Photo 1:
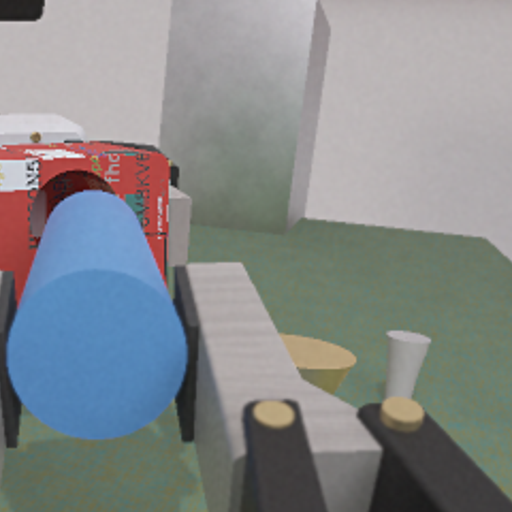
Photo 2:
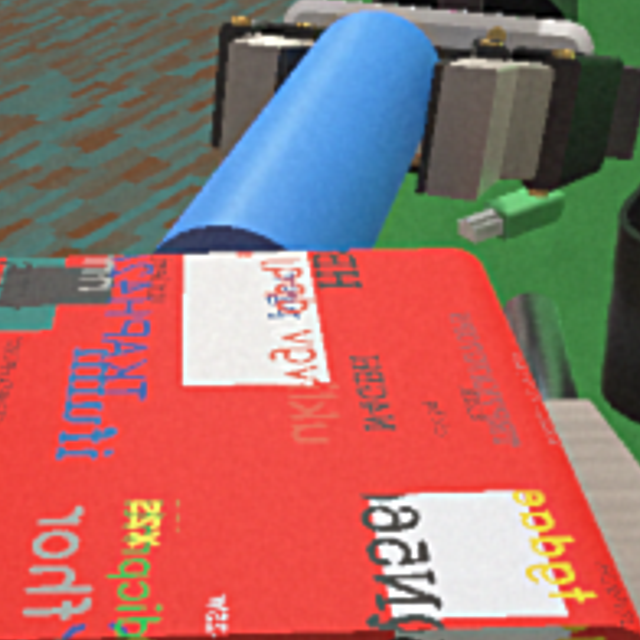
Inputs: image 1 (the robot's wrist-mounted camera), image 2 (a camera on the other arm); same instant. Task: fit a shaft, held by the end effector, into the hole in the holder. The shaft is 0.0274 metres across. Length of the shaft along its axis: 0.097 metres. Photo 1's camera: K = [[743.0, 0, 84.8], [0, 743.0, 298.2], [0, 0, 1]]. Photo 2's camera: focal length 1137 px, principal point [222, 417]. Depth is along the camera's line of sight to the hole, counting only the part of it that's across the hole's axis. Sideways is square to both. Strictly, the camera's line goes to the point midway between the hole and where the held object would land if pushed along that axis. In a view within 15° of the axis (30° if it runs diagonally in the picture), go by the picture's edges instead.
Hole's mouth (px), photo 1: [76, 217]
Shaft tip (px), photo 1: [92, 239]
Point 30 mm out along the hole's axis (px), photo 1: [110, 234]
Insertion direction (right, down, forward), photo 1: [-0.32, -0.25, 0.91]
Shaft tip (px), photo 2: [231, 317]
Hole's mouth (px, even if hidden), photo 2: [217, 393]
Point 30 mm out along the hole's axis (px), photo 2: [213, 274]
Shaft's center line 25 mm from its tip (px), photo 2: [279, 237]
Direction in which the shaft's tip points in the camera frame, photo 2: [-0.30, 0.56, -0.77]
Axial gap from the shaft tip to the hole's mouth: 22 mm
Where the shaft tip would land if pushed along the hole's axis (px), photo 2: [236, 411]
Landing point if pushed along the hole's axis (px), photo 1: [69, 226]
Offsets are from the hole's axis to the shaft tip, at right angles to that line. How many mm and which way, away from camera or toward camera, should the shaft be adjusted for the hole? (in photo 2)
3 mm toward the camera.
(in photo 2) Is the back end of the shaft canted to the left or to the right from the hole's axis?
Right
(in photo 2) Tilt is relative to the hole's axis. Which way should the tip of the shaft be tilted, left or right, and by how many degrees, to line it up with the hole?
Right, 19 degrees
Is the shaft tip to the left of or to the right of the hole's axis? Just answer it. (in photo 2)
Right
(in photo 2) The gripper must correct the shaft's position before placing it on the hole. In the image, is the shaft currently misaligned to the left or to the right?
To the right
